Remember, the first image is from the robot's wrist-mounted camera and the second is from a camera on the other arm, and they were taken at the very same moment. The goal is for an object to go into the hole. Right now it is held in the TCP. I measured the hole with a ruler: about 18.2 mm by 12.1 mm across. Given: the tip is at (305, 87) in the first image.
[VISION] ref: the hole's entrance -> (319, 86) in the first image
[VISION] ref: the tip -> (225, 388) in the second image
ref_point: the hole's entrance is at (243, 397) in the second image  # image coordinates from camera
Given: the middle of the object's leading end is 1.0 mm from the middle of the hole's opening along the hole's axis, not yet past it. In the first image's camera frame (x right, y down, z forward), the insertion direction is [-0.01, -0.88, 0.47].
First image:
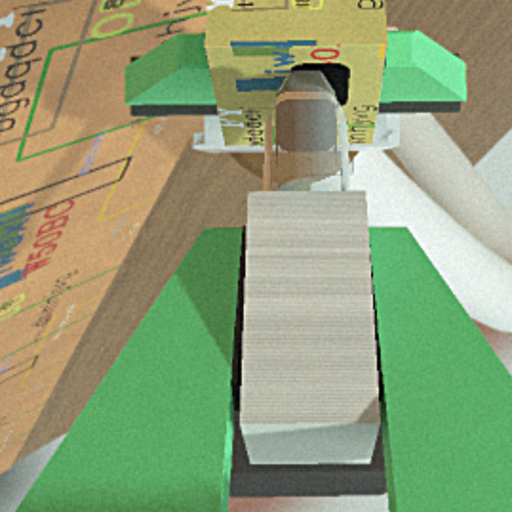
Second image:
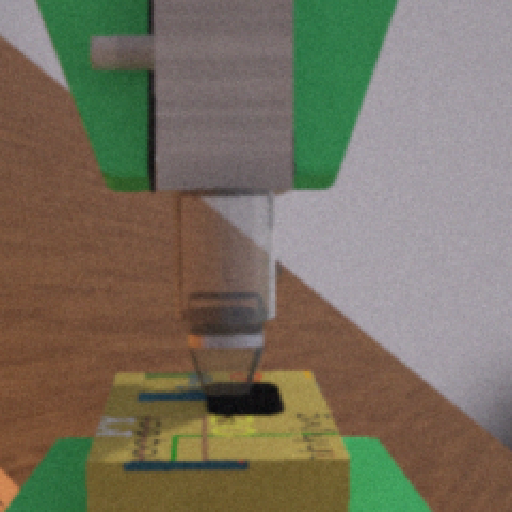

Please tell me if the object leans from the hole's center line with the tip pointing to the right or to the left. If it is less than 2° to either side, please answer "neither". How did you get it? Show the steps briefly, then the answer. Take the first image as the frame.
Tip at (305, 87)
50 mm back along its center line: (308, 327)
If it were straight, that would be at (309, 338)
The difference has a component of 0.0 px to the right
At about 5.92 px/mm, that's 0.0 / 5.92 = 0.0 mm
Its tail end leans asin(0.0 / 50) = 0° that way
So: neither
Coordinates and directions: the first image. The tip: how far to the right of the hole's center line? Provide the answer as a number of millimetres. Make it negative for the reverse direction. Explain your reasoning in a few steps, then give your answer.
Tip at (305, 87), hole at (319, 86)
Gap along the axis ≈ 1.0 mm
Pushed straight in, it lands at (305, 82)
Its miss has a component of 13.7 px to the left
Scale that way ≈ 4.94 px/mm
Offset = 13.7 / 4.94 = 2.8 mm
So: -2.8
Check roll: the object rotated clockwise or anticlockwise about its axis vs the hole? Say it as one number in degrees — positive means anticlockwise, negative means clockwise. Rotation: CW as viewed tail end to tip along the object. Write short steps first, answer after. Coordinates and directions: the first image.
Across its tip, its midline runs from (288, 87) to (323, 87)
Matched to the hole, that would run from (288, 87) to (323, 87)
So it's rolled about 0°
So: 0
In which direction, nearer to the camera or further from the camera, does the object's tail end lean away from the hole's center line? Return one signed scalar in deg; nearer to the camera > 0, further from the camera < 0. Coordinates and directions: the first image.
7
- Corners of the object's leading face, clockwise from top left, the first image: (287, 70), (323, 70), (322, 103), (288, 103)
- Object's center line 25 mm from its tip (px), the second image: (223, 232)
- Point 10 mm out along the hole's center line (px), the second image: (243, 336)
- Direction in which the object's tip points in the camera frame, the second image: [0.01, 1.00, 0.09]
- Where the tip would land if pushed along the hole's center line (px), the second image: (225, 394)
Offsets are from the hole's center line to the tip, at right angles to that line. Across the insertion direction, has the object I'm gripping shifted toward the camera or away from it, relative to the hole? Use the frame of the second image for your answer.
It has shifted away from the camera.
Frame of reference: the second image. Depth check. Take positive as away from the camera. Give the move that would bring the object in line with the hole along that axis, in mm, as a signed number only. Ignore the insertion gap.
-1.6
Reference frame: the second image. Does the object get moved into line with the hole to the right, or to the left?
right
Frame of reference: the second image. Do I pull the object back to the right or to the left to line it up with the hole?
right
